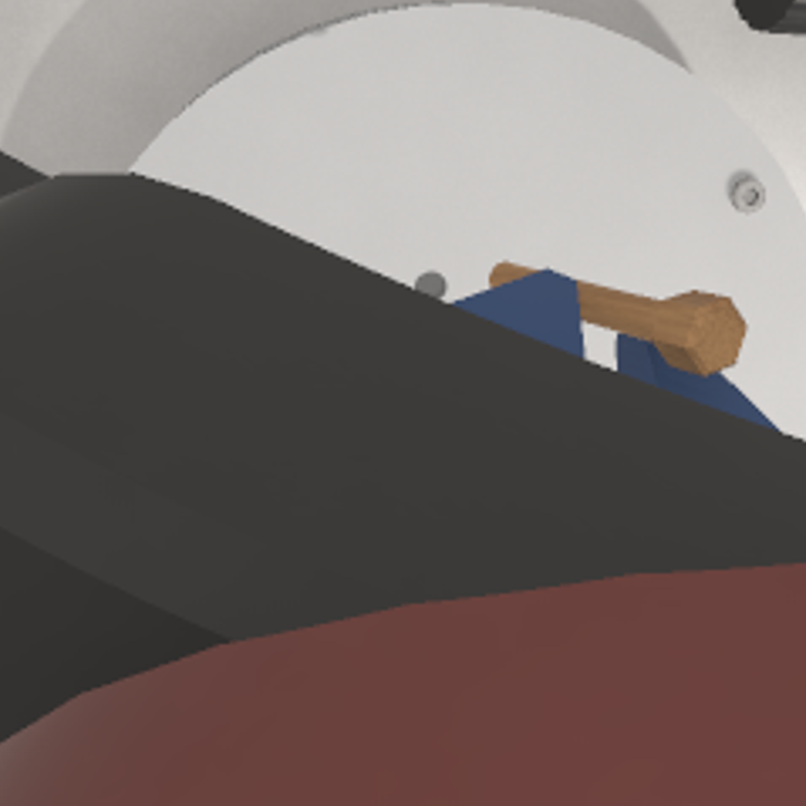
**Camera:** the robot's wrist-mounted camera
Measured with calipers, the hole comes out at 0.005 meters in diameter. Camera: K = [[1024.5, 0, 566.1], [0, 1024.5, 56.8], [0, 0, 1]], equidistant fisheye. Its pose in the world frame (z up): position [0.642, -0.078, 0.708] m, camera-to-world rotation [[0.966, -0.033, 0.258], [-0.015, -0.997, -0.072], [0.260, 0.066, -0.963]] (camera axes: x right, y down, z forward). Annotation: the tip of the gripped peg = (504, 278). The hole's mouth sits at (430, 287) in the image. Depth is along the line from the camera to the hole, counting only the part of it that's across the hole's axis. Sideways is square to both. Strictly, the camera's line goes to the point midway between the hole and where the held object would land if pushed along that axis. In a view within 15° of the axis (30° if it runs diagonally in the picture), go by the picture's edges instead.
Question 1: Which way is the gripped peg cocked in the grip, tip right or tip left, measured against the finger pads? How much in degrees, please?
24 degrees left

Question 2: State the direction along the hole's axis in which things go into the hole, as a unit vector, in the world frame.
[0.00, 0.00, -1.00]

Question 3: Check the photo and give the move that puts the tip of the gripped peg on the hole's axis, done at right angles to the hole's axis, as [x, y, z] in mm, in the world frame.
[-5.4, -9.7, 0.0]

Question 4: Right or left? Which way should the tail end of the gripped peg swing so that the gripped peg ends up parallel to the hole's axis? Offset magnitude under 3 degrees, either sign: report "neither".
left

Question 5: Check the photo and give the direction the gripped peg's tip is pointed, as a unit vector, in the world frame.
[-0.30, -0.10, -0.95]

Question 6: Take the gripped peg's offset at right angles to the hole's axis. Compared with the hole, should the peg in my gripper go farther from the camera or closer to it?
It should go farther from the camera.
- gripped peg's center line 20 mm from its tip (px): (595, 304)
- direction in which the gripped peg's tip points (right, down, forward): [-0.53, 0.05, 0.84]
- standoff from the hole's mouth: 30.7 mm
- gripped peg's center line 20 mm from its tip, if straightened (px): (543, 330)
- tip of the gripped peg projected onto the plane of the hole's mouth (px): (463, 223)
